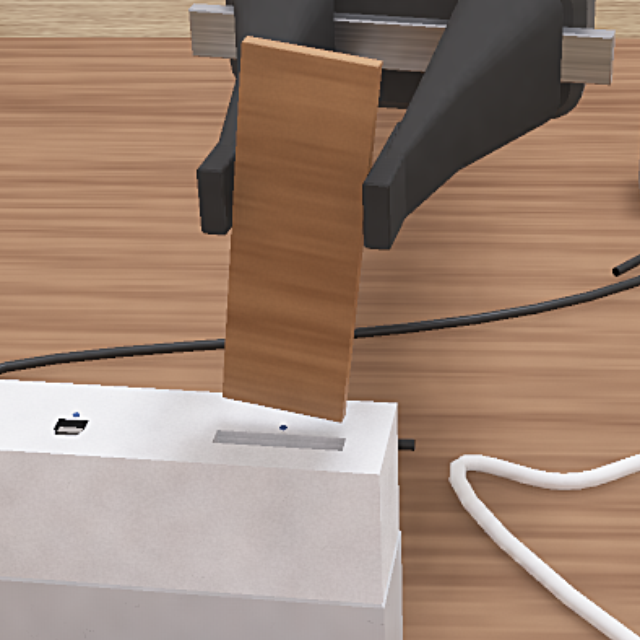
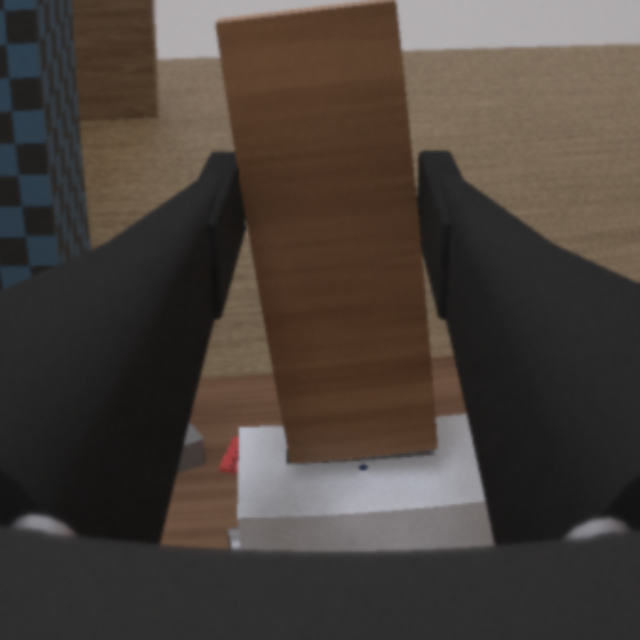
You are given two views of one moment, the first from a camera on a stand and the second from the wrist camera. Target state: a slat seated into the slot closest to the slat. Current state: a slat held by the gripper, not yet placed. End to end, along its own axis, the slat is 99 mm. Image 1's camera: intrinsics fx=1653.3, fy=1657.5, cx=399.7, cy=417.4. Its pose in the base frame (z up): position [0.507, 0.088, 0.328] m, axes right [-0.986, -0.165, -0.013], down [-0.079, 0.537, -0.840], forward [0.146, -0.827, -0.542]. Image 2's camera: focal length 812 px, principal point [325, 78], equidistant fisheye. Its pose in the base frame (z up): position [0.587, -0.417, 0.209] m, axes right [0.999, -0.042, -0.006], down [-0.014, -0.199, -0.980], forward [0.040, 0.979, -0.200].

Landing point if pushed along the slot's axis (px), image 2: [363, 472]

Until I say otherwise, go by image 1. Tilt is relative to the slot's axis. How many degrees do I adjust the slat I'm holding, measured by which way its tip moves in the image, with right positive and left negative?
7°

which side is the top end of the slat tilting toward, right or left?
right
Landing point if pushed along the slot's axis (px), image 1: [284, 425]

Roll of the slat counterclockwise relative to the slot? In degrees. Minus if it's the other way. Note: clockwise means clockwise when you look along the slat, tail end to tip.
-5

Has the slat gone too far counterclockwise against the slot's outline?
No
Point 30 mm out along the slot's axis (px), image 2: [362, 345]
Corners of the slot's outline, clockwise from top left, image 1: [217, 430], [346, 438], [342, 450], [212, 442]
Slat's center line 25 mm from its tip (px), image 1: [290, 325]
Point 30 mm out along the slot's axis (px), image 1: [272, 341]
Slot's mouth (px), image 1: [279, 440]

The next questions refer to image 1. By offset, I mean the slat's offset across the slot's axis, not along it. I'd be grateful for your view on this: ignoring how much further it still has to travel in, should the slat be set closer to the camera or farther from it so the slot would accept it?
closer

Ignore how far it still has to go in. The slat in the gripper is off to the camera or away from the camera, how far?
Away from the camera, 7 mm.
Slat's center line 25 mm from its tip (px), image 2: [351, 361]

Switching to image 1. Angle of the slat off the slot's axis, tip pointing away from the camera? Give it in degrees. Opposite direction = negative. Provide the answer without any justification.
1

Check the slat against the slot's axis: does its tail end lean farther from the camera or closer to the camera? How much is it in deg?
1° closer
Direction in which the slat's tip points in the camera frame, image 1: [-0.11, 0.83, 0.55]
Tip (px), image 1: [283, 406]
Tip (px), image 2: [363, 452]
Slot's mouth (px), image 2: [360, 452]

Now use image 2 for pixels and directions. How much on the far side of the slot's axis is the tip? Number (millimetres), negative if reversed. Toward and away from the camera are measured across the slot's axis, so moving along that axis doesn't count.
-7

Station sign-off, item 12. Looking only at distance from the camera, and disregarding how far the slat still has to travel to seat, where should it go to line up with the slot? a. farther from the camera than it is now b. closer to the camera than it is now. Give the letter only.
a
